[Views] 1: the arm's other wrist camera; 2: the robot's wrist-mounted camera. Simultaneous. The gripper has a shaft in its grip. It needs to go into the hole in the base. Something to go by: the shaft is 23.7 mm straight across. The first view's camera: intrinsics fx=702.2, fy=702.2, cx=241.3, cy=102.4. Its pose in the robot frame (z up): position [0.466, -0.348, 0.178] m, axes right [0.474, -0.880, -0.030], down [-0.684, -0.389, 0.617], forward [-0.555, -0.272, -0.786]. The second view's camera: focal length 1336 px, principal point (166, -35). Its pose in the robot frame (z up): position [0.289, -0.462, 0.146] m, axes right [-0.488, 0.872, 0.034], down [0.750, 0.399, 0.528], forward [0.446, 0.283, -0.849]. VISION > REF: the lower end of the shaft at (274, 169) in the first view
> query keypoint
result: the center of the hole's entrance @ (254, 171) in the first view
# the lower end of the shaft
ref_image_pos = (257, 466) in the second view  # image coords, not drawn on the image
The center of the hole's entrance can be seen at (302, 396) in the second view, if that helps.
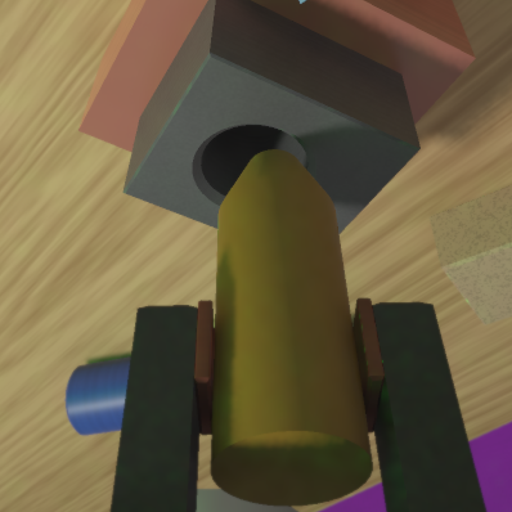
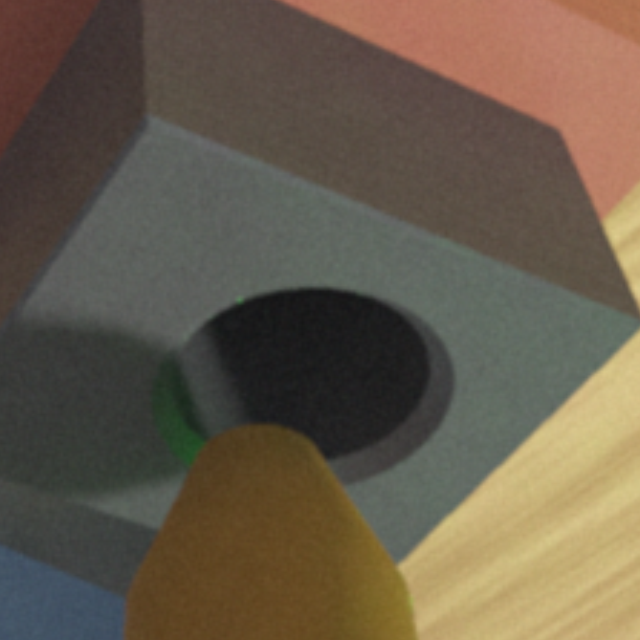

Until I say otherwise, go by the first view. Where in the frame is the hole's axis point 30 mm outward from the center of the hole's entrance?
(251, 279)
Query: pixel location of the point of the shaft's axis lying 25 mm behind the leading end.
(279, 260)
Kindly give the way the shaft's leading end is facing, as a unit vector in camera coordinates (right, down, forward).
[0.00, -0.62, 0.79]
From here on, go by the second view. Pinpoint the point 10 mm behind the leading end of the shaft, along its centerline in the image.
(264, 565)
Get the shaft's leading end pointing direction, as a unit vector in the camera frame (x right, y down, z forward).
[0.00, -0.53, 0.85]
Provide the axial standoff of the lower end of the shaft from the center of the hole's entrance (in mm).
4.0
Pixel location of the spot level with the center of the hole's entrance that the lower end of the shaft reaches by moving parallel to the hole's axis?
(253, 430)
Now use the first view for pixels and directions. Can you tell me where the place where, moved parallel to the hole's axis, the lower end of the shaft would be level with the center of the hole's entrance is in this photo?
(273, 156)
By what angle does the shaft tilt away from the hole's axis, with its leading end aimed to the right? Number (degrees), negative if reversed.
-2
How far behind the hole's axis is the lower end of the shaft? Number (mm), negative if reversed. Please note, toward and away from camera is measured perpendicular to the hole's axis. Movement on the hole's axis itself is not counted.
-4.6
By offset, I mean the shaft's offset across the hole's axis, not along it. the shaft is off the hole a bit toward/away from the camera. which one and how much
toward, 4.6 mm
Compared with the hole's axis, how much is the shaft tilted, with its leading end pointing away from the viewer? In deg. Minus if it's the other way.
0
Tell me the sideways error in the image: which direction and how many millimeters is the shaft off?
Right, 4.4 mm
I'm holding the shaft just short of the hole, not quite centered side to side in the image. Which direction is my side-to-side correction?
Leftward.
